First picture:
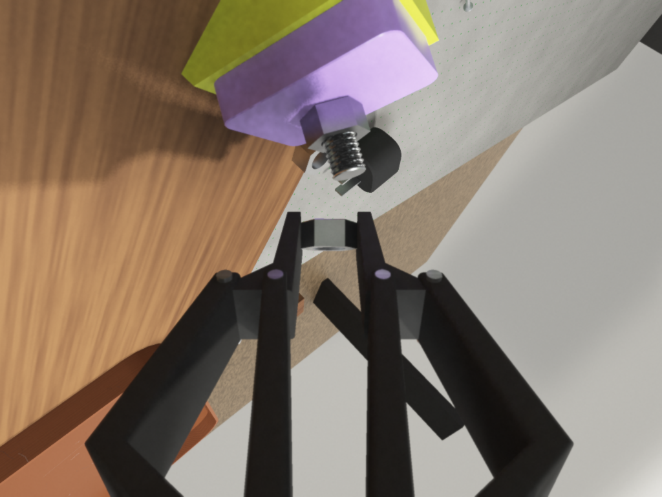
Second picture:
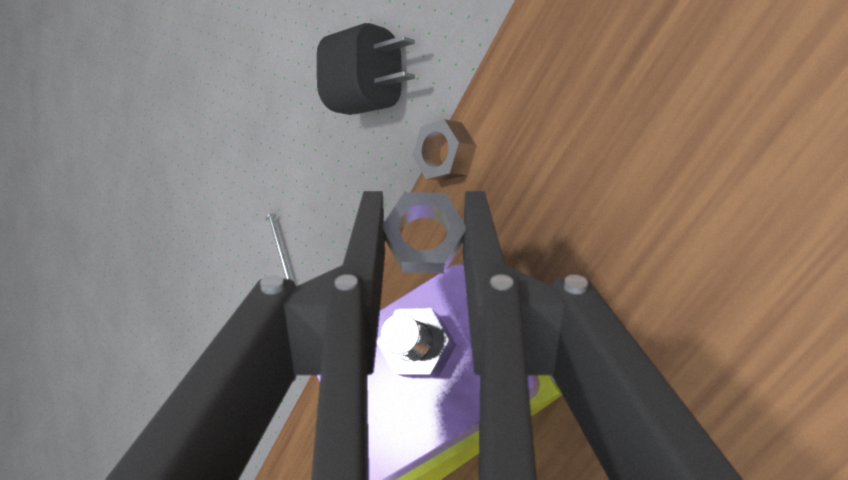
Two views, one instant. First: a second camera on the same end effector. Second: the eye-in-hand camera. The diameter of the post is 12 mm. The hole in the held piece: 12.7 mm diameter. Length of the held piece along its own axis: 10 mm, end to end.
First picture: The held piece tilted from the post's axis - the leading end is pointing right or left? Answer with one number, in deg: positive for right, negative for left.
16.0

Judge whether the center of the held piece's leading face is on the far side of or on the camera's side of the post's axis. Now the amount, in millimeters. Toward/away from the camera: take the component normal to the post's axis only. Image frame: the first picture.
23 mm to the far side

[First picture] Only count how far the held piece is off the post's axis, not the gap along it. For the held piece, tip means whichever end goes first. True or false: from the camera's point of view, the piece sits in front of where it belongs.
False
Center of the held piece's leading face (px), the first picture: (329, 222)
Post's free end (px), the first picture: (349, 174)
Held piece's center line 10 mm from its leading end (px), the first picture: (329, 248)
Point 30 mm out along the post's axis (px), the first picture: (375, 260)
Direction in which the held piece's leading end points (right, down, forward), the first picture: [0.00, -1.00, 0.10]
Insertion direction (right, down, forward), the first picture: [-0.28, -0.96, 0.09]
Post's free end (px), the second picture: (399, 333)
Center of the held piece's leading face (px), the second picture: (424, 239)
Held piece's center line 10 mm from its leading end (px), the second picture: (424, 227)
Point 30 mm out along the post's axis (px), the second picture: (360, 311)
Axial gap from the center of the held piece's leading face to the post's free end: 10 mm
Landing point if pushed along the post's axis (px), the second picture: (433, 250)
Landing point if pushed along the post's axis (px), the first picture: (321, 197)

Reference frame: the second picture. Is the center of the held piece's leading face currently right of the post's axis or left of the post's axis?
Right

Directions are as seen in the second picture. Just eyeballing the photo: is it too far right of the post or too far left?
It's too far right.
